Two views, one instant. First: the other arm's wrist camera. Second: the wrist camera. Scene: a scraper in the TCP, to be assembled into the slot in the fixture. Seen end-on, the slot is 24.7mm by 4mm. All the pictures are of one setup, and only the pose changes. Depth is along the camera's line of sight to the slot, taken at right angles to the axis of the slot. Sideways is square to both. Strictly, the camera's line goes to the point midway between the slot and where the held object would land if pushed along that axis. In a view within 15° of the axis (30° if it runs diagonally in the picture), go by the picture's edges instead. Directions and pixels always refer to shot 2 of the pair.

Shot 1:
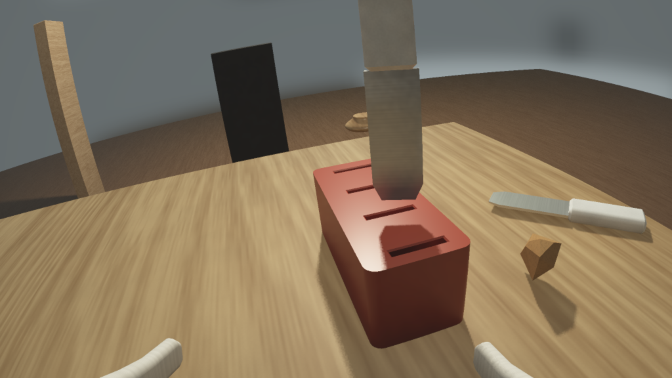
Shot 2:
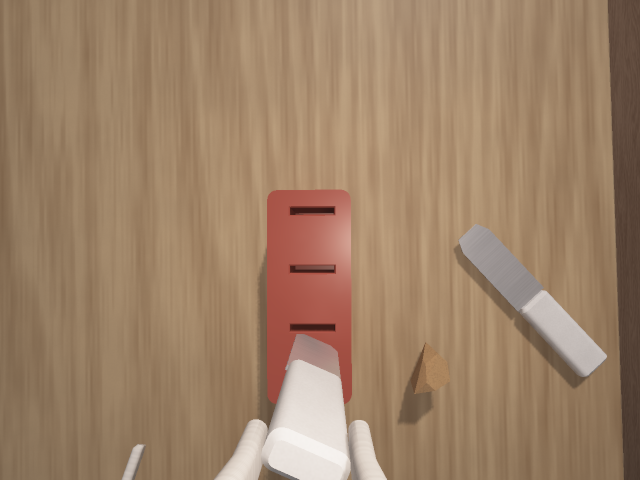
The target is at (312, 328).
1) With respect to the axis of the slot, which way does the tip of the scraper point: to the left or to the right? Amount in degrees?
0°

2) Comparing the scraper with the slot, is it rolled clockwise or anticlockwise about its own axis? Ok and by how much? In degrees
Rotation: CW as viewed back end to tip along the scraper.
Clockwise, 24°

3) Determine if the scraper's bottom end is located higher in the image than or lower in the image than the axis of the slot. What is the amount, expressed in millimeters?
Lower, 5 mm

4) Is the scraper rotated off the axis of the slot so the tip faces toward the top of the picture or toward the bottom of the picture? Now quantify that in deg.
Up, 1°

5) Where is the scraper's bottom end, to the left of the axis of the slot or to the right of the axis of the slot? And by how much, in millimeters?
Right, 3 mm
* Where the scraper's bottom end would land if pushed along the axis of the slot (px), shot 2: (317, 337)
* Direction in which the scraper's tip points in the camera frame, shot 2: [0.01, 0.01, 1.00]

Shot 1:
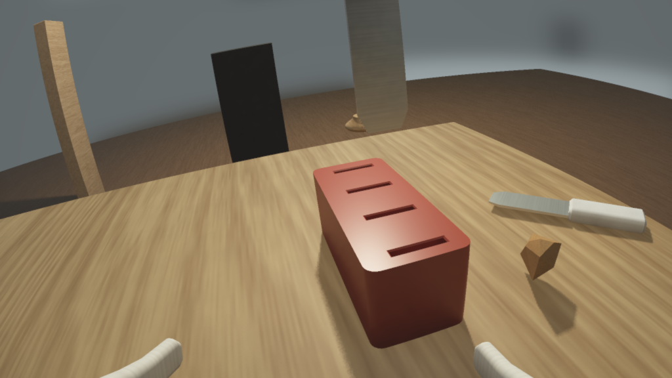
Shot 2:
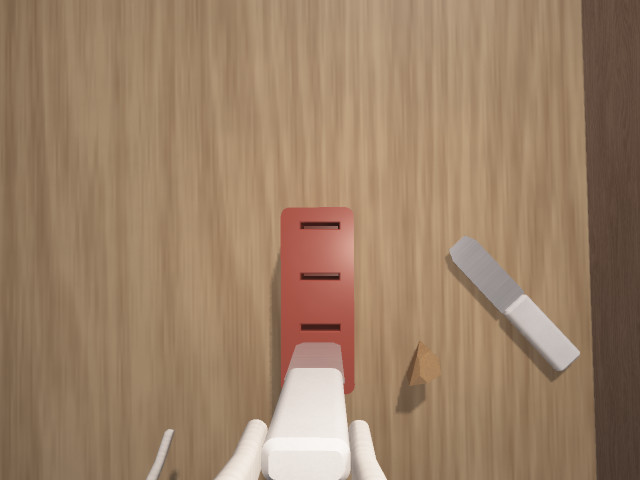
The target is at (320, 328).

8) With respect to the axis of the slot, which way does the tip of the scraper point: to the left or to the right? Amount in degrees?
0°

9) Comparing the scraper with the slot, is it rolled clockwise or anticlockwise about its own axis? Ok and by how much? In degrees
0°

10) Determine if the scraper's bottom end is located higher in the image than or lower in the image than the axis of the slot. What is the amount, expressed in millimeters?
0 mm

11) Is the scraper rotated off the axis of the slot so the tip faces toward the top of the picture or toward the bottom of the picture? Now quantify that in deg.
0°

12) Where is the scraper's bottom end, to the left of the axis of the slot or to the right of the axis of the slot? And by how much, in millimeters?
0 mm
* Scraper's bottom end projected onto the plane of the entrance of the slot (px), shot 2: (320, 328)
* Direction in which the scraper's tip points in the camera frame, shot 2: [0.02, 0.02, 1.00]

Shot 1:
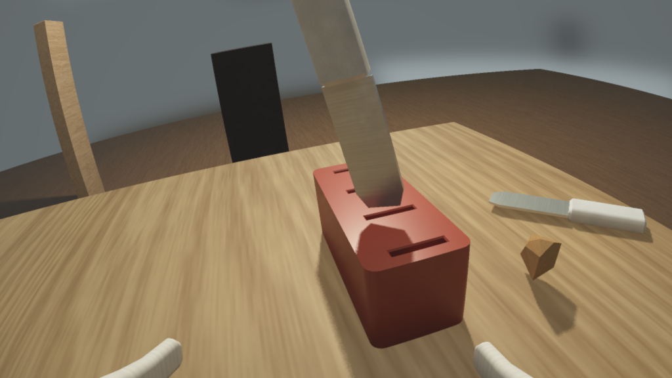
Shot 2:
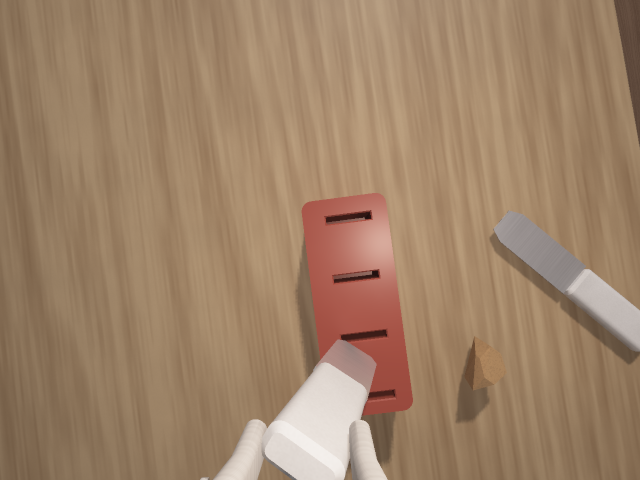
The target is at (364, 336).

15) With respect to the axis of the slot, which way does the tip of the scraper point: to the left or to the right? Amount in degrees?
Right, 11°

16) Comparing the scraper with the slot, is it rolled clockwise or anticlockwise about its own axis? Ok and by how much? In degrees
Clockwise, 37°

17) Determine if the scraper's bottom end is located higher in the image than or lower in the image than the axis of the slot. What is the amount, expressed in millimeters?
Lower, 5 mm

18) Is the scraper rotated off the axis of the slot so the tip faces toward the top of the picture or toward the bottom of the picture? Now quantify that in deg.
Down, 1°

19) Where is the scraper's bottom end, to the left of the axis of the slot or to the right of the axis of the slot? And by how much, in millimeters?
Left, 4 mm
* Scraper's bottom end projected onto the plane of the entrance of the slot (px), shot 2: (357, 346)
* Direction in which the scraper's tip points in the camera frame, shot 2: [0.21, 0.05, 0.98]

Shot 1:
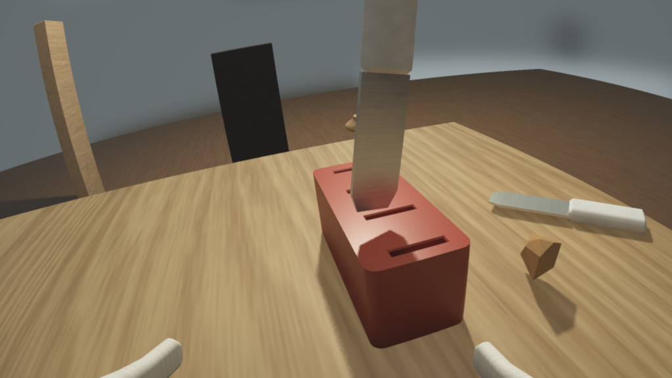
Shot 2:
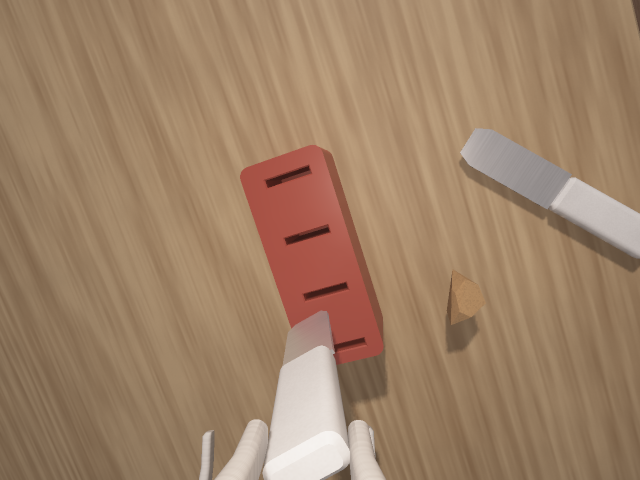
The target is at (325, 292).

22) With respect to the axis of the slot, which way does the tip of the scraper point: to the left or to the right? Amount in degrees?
Left, 8°

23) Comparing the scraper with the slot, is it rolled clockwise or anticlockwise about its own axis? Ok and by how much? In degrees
Anticlockwise, 12°

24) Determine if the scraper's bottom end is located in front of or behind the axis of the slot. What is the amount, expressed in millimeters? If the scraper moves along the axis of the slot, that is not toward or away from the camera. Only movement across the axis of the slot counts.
Behind, 14 mm

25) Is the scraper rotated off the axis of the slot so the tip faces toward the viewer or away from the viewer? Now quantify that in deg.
Away, 8°

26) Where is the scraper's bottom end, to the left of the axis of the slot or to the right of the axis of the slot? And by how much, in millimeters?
Left, 2 mm
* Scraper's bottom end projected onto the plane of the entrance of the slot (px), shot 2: (310, 313)
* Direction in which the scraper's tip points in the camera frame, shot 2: [-0.03, -0.10, 0.99]

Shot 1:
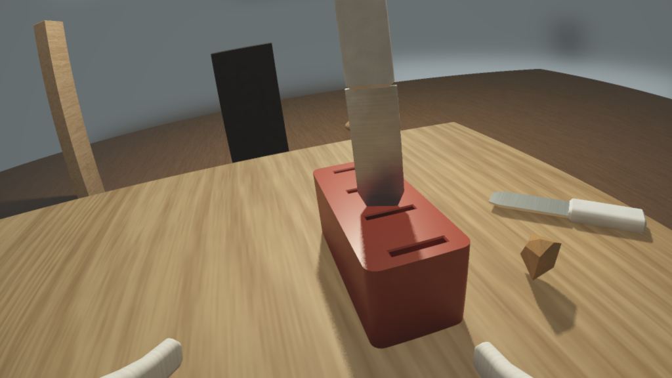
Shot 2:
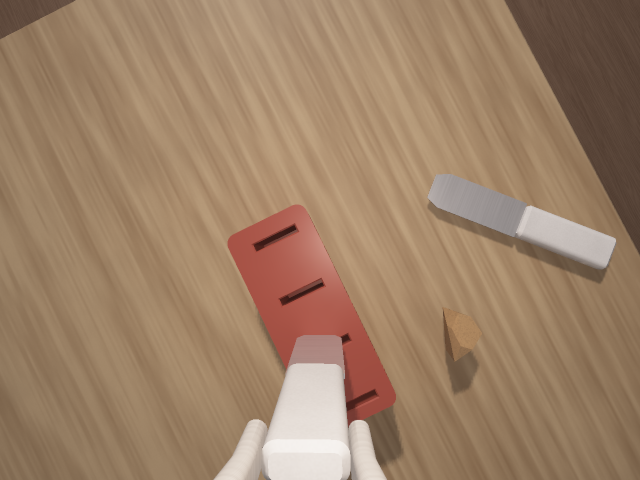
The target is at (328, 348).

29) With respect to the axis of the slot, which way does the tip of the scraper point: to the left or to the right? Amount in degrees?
0°

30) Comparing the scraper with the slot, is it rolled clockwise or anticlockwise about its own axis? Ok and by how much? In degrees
Clockwise, 26°

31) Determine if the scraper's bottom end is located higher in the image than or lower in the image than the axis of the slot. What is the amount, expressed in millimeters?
Higher, 7 mm

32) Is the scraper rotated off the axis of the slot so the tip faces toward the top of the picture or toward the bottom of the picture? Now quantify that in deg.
Up, 2°

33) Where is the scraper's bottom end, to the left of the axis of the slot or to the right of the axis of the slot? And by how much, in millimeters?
Left, 5 mm
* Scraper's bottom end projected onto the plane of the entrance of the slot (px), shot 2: (319, 335)
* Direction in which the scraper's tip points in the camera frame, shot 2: [0.03, -0.02, 1.00]
